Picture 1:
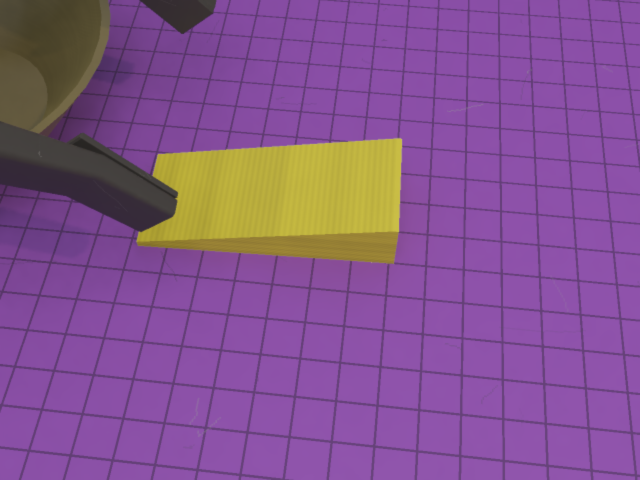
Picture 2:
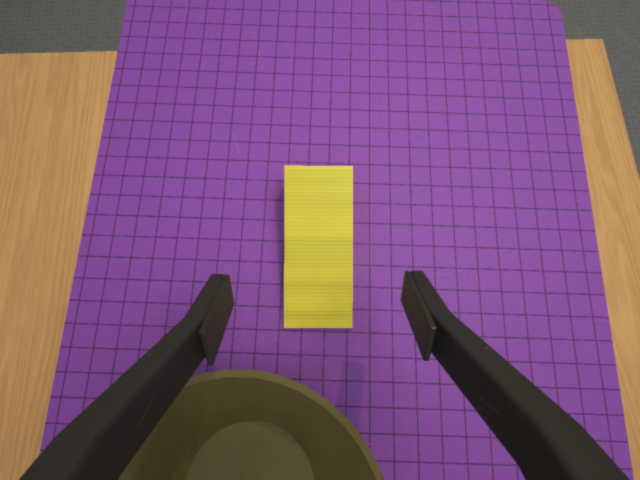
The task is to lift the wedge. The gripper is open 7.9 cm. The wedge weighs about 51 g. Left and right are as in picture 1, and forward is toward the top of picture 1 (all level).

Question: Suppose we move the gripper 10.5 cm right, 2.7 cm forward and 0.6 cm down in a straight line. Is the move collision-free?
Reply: Yes
